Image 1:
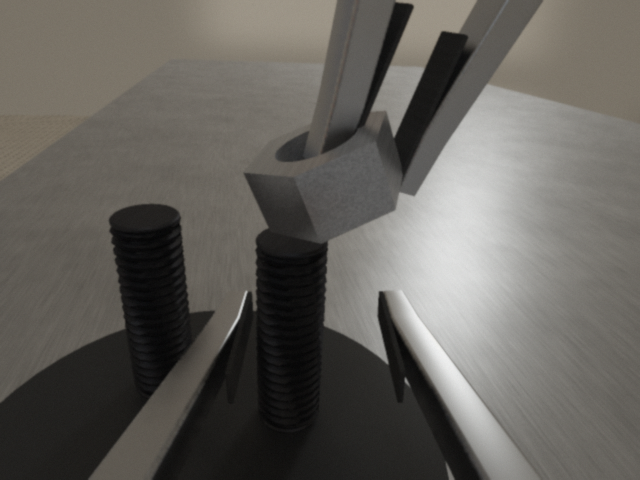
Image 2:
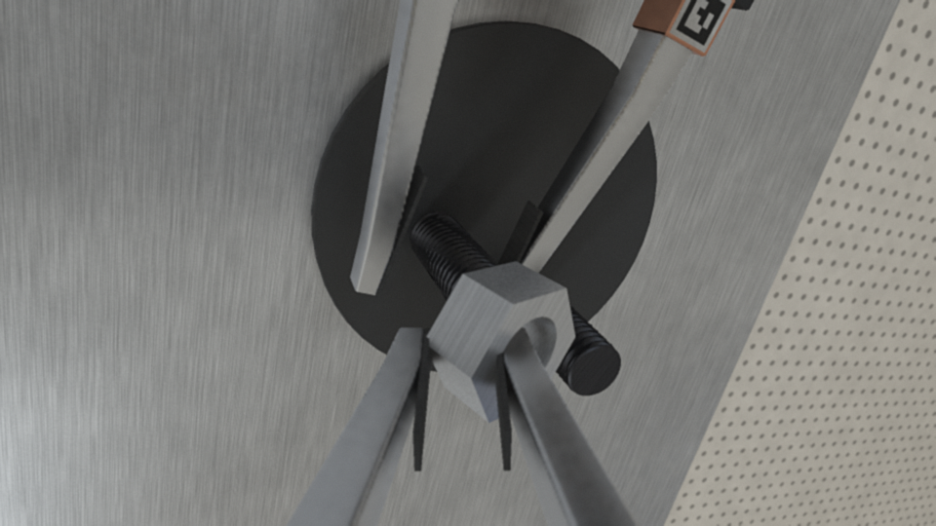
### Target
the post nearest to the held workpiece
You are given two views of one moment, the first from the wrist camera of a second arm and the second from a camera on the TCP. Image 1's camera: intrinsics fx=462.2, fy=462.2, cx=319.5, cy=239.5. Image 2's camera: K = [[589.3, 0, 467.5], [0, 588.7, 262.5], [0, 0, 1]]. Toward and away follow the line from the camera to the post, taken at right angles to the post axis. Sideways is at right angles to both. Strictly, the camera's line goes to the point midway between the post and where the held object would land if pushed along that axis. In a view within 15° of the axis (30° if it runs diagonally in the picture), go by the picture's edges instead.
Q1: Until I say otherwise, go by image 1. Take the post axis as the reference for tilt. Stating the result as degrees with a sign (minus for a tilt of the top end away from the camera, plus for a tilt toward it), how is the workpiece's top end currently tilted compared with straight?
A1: +5°
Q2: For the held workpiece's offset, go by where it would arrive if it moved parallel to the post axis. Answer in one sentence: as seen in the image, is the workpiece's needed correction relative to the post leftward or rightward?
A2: Its needed correction is leftward.
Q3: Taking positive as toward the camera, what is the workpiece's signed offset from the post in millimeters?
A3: +1.3 mm
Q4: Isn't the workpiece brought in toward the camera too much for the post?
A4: Yes
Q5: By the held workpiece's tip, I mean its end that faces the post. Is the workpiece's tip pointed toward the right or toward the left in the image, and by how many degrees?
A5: Toward the right, 22°
